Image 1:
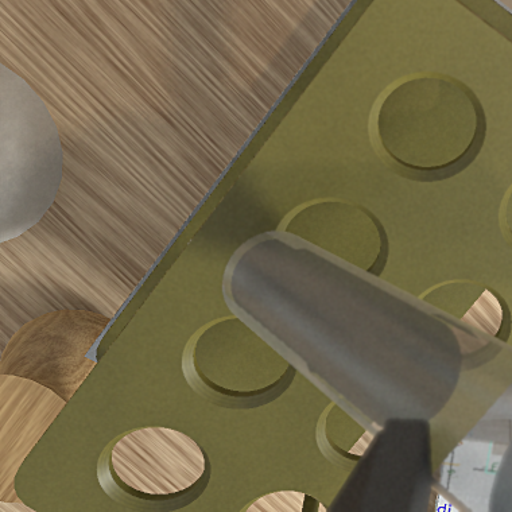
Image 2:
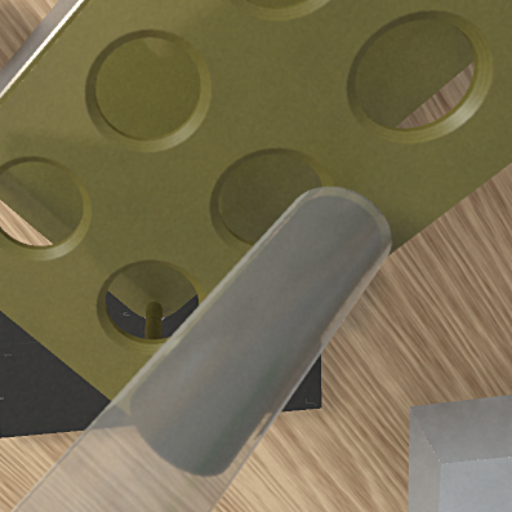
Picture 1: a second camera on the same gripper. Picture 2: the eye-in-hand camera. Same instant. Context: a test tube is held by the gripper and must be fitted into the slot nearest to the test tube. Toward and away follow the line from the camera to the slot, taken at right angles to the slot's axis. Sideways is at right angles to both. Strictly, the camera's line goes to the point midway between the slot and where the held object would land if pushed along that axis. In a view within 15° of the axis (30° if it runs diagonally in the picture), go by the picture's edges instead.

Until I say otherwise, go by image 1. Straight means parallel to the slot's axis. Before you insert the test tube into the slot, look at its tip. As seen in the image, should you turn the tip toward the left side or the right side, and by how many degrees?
The right side, 24 degrees
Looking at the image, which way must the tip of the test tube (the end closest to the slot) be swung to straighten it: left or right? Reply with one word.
right
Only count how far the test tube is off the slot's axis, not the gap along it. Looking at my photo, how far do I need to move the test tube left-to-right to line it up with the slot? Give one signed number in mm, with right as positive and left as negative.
+11.1 mm
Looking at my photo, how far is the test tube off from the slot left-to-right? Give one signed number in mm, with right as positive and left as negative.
-11.1 mm
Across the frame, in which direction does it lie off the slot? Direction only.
left
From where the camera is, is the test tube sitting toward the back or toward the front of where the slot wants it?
back
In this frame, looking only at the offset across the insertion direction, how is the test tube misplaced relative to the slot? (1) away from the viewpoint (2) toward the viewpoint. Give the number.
1
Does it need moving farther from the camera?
No.
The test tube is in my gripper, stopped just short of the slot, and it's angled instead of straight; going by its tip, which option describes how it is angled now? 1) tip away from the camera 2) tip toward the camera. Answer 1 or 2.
1
